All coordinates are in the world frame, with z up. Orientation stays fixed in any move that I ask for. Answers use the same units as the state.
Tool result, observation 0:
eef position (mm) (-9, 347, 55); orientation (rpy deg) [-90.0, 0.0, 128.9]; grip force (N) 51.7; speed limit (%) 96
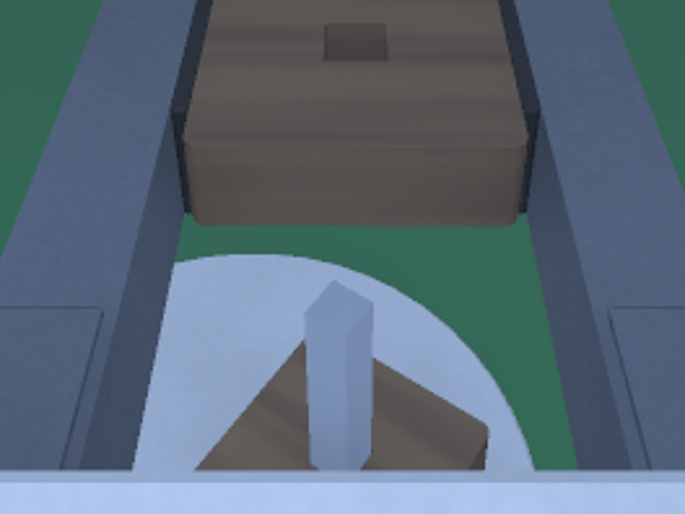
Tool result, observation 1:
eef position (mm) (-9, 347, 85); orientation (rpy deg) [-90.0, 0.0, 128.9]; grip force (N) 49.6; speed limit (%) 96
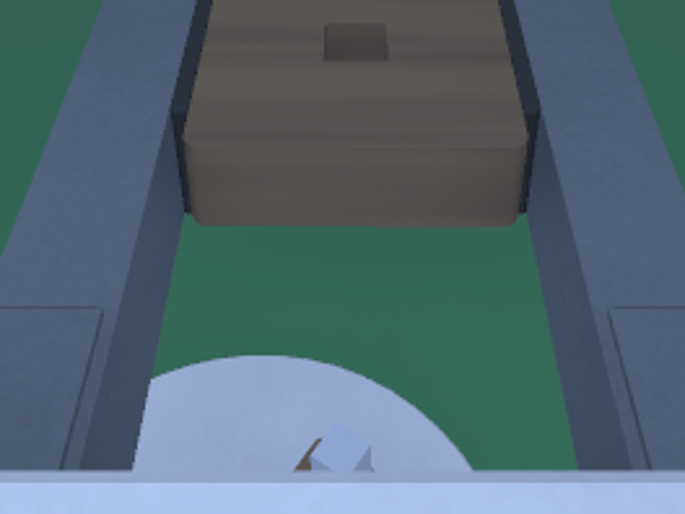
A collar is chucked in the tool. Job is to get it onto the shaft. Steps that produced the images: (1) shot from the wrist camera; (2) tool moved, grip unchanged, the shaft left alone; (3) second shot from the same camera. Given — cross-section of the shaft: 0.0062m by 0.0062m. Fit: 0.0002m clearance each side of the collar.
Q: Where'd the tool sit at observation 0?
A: (-9, 347, 55)

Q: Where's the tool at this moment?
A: (-9, 347, 85)
